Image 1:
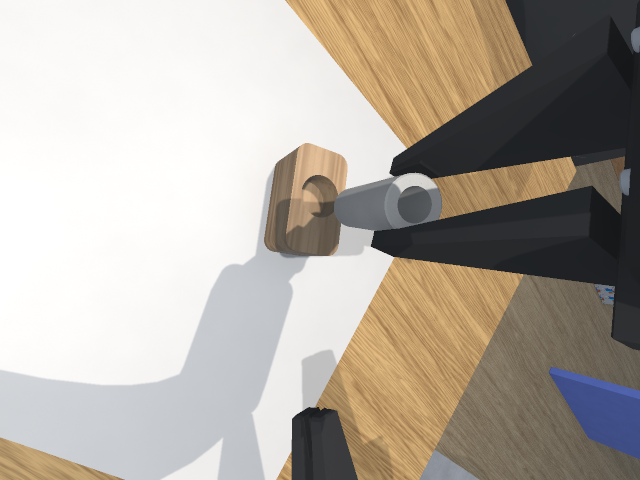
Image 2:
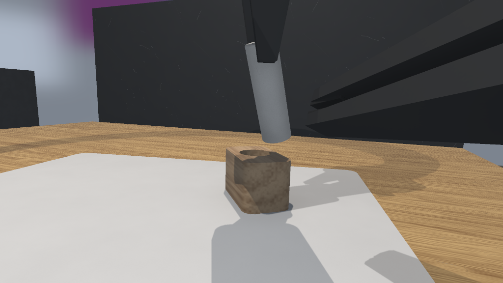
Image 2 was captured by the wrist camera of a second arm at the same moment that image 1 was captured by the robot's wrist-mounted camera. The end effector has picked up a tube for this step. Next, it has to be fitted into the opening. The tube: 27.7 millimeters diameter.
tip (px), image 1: (352, 207)
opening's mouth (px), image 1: (320, 196)
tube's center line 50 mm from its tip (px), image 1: (380, 206)
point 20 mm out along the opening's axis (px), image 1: (335, 191)
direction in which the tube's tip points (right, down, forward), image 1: [-0.21, -0.09, 0.97]
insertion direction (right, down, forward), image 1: [-0.50, 0.04, 0.87]
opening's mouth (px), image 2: (255, 152)
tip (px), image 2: (276, 136)
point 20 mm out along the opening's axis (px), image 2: (256, 132)
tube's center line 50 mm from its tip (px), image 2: (268, 85)
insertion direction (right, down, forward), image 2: [-0.03, 0.99, 0.17]
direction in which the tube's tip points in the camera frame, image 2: [0.19, 0.89, 0.41]
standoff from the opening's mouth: 15.9 mm
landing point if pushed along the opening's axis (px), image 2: (275, 153)
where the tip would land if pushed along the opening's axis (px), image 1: (340, 210)
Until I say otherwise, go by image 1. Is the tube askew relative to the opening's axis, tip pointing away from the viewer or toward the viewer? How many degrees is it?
away, 19°
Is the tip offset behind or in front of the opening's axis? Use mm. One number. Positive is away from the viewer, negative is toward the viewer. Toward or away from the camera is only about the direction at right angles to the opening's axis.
13.5
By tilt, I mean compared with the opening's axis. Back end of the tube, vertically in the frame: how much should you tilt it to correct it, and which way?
2°, up
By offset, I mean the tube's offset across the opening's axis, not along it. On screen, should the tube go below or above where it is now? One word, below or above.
above
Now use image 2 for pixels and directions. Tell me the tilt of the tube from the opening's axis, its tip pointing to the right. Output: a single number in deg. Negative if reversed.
11
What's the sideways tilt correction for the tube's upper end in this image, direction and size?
Right, 11°
